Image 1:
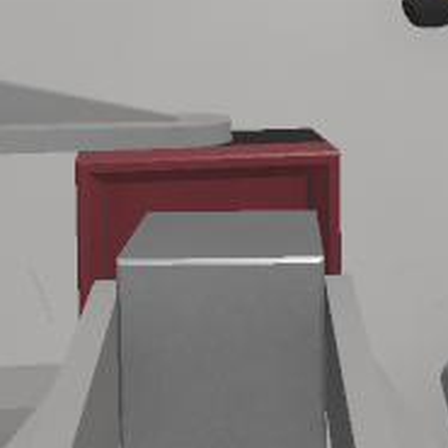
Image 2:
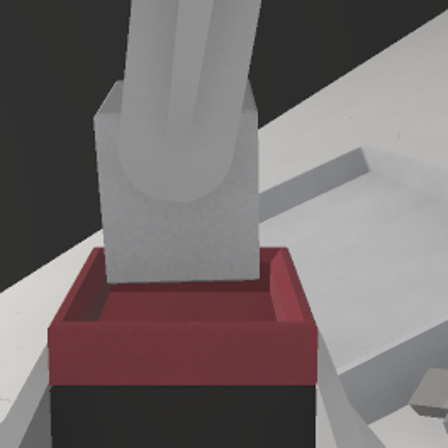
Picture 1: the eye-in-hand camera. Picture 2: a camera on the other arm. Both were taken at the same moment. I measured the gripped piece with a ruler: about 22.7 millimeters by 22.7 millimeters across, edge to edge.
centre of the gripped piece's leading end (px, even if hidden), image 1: (233, 294)
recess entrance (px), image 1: (212, 288)
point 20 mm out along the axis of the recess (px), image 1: (225, 338)
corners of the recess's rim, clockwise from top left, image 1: (102, 187), (315, 178), (317, 385), (107, 400)
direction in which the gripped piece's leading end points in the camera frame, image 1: [0.01, -0.02, 1.00]
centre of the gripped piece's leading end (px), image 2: (185, 250)
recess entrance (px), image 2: (187, 279)
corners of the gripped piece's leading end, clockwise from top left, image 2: (127, 225), (248, 221), (255, 280), (111, 283)
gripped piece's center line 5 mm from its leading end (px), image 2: (184, 222)
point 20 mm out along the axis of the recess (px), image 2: (186, 158)
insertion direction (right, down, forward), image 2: [0.00, 0.99, 0.15]
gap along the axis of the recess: 4.2 mm
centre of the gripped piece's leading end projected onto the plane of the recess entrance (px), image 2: (185, 274)
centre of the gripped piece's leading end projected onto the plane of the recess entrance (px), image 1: (230, 285)
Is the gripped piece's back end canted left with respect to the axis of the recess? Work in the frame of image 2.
yes
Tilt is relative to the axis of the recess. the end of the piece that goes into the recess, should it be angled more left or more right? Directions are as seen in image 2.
left
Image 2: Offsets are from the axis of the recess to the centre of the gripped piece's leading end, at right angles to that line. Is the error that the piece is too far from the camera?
Yes
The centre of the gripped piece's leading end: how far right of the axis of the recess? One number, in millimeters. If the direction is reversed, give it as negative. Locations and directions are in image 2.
-0.2
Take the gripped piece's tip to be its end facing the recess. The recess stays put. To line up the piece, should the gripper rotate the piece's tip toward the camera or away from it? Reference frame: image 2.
Rotate the tip 8.5° toward the camera.
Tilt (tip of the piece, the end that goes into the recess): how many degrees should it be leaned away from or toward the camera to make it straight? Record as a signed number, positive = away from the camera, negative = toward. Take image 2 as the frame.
-8.5°
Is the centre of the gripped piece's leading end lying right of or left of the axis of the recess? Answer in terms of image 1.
right
